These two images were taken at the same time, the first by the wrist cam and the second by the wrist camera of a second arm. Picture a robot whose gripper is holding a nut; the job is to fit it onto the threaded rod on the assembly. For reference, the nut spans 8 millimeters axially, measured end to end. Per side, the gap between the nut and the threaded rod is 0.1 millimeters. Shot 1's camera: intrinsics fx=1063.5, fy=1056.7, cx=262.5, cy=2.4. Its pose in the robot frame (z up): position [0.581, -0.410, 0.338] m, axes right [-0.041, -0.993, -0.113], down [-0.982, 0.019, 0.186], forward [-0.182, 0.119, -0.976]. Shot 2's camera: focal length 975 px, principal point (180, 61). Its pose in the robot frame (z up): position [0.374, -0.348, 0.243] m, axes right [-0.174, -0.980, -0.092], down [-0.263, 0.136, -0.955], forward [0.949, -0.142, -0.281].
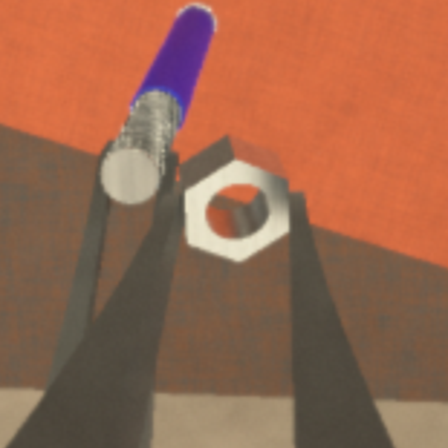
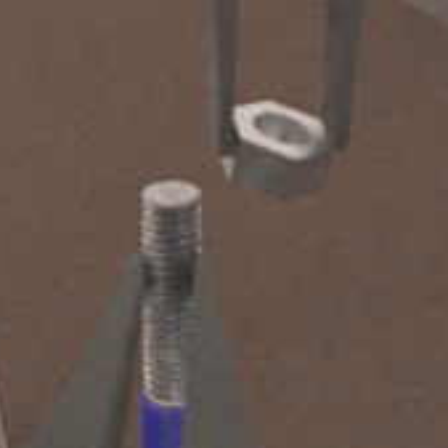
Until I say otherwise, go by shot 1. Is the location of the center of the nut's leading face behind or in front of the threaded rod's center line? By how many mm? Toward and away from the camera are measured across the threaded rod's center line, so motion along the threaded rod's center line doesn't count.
In front, 4.6 mm
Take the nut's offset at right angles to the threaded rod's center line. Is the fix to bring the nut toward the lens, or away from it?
Away from the lens, 4.6 mm.
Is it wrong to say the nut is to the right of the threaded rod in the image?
No
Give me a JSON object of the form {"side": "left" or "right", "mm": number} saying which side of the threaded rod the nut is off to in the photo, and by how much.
{"side": "right", "mm": 15.7}
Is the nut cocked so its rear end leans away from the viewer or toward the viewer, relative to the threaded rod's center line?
Away
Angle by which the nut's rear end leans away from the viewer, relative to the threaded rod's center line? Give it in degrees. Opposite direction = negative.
8.1
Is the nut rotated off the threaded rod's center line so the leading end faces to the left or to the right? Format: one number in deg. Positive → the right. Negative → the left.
-14.6
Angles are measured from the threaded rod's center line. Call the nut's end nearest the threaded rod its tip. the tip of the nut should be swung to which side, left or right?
right
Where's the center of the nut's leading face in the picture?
(229, 183)
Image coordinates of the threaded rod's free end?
(129, 177)
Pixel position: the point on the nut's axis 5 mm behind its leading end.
(234, 199)
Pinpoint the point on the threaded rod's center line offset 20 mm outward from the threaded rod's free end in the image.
(110, 223)
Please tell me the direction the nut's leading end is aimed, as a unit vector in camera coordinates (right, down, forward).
[-0.18, -0.37, 0.91]
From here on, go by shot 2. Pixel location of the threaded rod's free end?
(171, 191)
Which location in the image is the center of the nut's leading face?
(268, 172)
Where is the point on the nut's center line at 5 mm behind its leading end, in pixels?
(276, 146)
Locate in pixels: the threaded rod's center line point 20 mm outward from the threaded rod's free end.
(170, 75)
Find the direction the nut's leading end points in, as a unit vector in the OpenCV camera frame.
[-0.23, 0.88, 0.41]
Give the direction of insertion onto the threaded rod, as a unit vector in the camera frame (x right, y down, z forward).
[0.00, 0.97, 0.26]
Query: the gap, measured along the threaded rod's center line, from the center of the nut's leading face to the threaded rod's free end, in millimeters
2.6 mm
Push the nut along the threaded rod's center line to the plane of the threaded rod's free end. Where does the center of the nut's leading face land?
(268, 186)
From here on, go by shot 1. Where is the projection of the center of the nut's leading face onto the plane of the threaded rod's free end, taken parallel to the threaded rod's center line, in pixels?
(230, 177)
